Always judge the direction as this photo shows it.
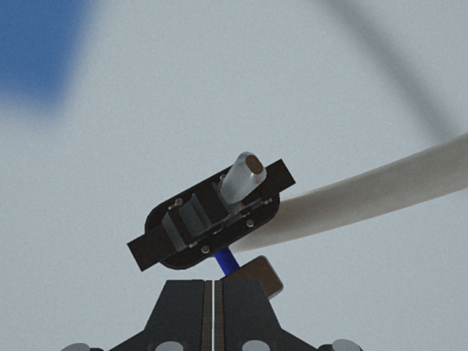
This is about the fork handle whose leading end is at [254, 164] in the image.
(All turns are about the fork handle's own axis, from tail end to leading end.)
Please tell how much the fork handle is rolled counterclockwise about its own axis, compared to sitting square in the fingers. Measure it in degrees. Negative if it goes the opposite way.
6
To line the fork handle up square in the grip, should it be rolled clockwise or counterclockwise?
Clockwise
